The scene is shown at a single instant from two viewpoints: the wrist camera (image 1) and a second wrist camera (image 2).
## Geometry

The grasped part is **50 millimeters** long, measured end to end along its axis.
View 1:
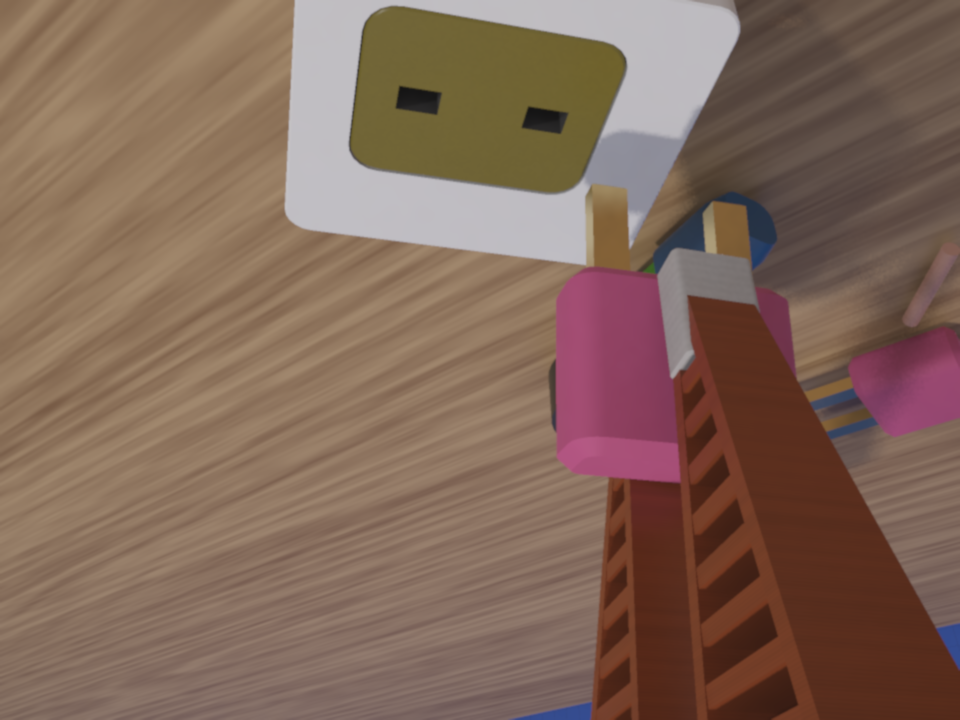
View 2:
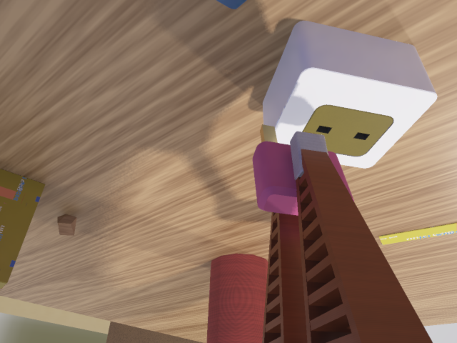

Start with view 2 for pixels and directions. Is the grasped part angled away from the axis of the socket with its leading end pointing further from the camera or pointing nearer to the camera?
further
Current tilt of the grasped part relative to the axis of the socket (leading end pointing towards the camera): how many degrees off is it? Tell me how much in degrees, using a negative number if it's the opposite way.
-10
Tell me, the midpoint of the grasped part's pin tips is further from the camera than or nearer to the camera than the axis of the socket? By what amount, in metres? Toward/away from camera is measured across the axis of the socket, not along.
0.0206 m nearer
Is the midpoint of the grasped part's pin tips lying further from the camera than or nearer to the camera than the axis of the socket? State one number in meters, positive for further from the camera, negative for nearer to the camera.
-0.0206
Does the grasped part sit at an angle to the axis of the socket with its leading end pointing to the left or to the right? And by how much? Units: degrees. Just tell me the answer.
6° left
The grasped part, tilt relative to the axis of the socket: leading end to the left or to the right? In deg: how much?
6° left
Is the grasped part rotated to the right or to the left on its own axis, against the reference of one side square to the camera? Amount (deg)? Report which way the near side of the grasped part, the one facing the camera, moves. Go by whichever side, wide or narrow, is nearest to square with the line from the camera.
30° right
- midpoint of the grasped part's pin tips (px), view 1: [665, 198]
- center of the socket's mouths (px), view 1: [482, 110]
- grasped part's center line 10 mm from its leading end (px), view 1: [668, 248]
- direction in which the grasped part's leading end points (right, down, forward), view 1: [0.02, -0.92, 0.38]
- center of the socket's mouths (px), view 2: [342, 133]
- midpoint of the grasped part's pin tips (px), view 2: [288, 131]
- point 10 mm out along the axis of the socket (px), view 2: [346, 147]
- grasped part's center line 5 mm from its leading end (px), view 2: [289, 137]
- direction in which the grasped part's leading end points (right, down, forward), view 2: [-0.02, -0.69, 0.72]
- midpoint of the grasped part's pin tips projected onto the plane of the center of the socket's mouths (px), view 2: [286, 116]
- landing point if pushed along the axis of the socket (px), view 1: [658, 157]
